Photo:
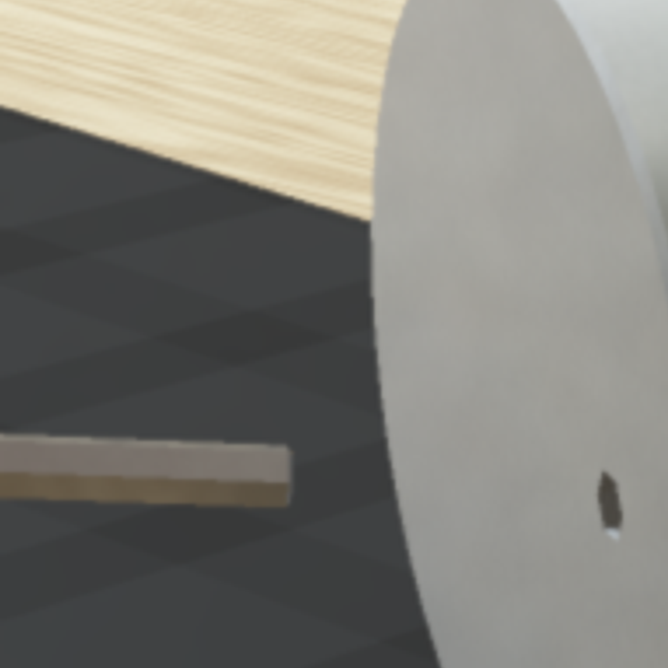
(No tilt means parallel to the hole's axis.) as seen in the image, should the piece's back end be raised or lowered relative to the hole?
it should be lowered.
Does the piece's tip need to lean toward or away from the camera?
It needs to lean away from the camera.
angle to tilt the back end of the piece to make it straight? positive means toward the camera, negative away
+10°
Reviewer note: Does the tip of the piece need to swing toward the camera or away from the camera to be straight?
The tip needs to swing 10° away from the camera.
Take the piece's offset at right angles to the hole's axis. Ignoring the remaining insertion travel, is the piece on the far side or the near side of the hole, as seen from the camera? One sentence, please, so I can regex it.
It is on the near side.
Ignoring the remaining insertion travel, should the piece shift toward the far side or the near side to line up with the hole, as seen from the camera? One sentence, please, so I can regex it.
It should shift toward the far side.
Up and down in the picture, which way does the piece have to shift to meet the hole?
Down
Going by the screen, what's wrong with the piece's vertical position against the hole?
It's high
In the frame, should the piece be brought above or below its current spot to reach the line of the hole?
Below
